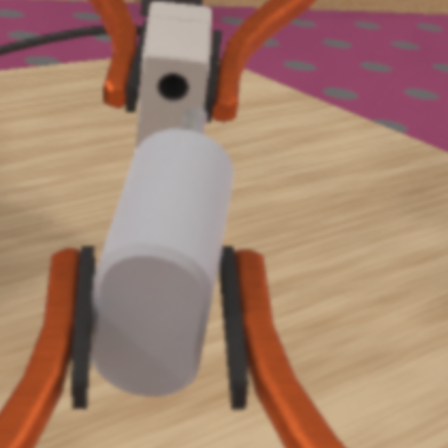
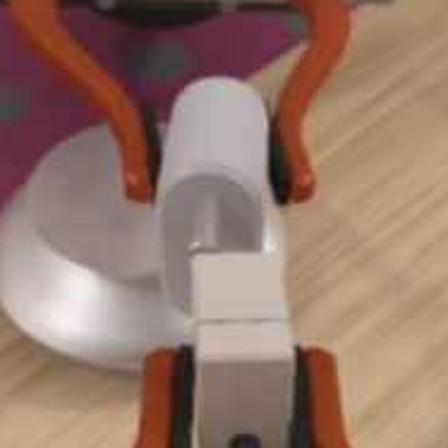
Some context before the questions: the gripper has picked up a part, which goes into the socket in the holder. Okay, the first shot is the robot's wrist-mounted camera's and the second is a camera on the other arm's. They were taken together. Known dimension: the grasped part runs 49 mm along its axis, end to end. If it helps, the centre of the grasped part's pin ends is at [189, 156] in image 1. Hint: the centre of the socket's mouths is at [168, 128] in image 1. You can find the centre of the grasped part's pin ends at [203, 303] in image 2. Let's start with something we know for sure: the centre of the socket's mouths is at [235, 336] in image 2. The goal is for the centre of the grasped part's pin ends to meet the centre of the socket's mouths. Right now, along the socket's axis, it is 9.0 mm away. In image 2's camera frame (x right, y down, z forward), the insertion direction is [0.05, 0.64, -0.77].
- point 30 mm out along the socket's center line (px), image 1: [160, 218]
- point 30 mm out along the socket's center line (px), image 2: [225, 229]
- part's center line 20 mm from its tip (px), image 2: [211, 235]
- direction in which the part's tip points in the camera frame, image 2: [-0.06, 0.64, -0.77]
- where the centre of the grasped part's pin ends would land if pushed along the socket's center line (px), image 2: [205, 338]
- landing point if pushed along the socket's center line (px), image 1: [191, 131]
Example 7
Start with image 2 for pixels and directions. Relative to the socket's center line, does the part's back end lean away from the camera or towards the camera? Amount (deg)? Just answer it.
away, 1°
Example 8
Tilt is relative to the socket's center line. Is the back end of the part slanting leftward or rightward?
It slants rightward.
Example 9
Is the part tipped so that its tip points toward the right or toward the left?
Its tip points toward the left.
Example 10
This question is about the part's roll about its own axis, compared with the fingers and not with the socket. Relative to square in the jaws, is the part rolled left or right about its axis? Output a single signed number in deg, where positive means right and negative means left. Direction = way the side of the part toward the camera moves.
-5
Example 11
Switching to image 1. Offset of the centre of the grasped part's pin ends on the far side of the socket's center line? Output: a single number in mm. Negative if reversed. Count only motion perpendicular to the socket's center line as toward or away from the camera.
0.4
